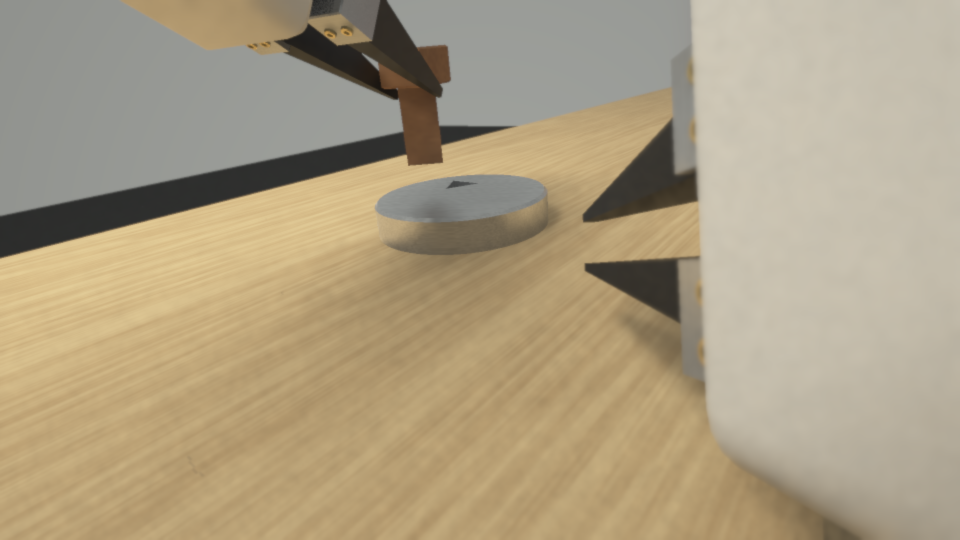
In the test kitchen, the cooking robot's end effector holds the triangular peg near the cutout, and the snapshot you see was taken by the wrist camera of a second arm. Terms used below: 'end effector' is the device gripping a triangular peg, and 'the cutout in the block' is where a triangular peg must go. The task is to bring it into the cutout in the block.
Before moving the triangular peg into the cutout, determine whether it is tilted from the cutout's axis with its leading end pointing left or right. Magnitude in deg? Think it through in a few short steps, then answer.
Leading end at [426, 162]
30 mm back along its center line: [419, 104]
If it were straight, that would be at [419, 104]
The difference has a component of 0.2 px right
At about 1.93 px/mm, that's 0.2 / 1.93 = 0.1 mm
Its top leans asin(0.1 / 30) = 0° that way
So: 0°

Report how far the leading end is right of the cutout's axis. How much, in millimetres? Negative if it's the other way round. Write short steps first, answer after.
Leading end at [426, 162], cutout at [459, 183]
Gap along the axis ≈ 14.0 mm
Pushed straight in, it lands at [429, 187]
Its miss has a component of 30.4 px left
Scale that way ≈ 1.79 px/mm
Offset = 30.4 / 1.79 = 17.0 mm
So: -17.0

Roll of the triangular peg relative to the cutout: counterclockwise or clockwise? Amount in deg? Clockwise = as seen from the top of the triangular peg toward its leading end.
19° clockwise
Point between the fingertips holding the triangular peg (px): [418, 95]
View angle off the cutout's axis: 77°
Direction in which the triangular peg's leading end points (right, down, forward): [0.08, 0.90, 0.42]
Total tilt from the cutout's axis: 2°
